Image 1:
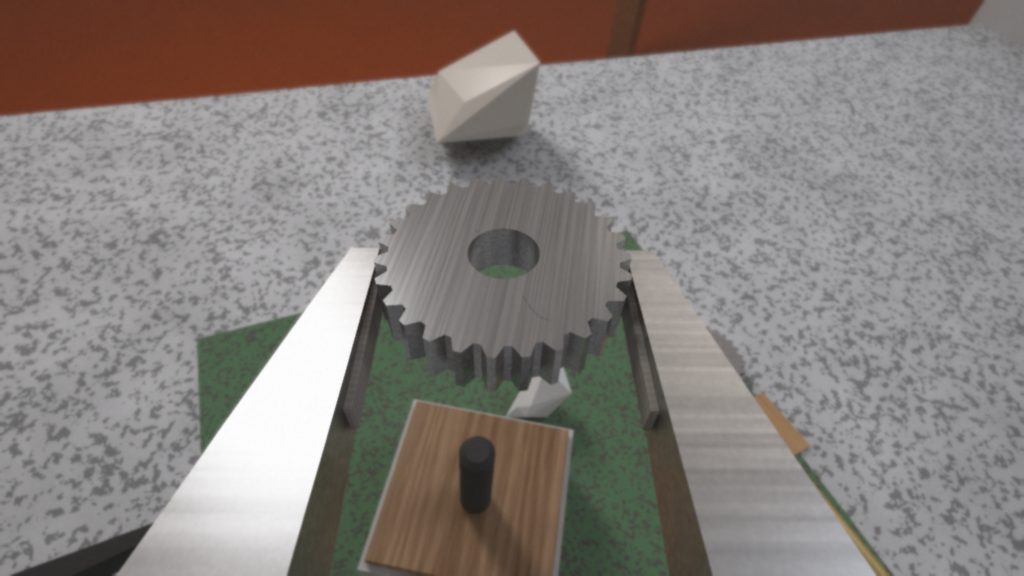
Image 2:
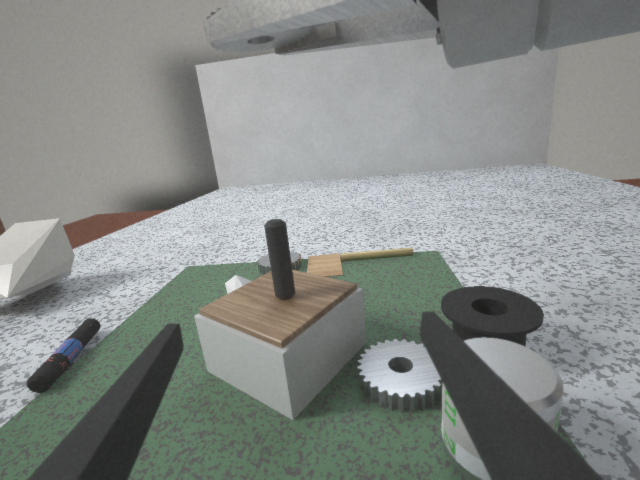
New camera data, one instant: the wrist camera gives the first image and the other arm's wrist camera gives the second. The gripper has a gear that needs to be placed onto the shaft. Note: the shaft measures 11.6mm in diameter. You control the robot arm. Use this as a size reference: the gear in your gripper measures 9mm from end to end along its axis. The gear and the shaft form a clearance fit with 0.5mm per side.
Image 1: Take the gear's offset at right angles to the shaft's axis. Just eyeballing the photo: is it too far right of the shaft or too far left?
It's too far right.

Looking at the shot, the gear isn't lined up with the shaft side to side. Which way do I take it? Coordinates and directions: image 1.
Left

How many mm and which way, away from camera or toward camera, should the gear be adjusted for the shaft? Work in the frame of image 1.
4.4 mm away from the camera.

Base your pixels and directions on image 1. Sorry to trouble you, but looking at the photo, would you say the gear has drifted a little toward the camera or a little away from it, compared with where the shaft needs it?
toward

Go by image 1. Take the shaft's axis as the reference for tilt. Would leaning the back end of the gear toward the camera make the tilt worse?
No

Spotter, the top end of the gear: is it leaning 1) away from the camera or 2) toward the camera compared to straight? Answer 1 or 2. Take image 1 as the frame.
1

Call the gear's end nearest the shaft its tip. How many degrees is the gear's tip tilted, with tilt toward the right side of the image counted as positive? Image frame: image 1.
2.5°

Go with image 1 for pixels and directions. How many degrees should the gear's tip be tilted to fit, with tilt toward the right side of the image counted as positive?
-2.5°

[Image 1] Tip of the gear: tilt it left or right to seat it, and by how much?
Left by 2.5°
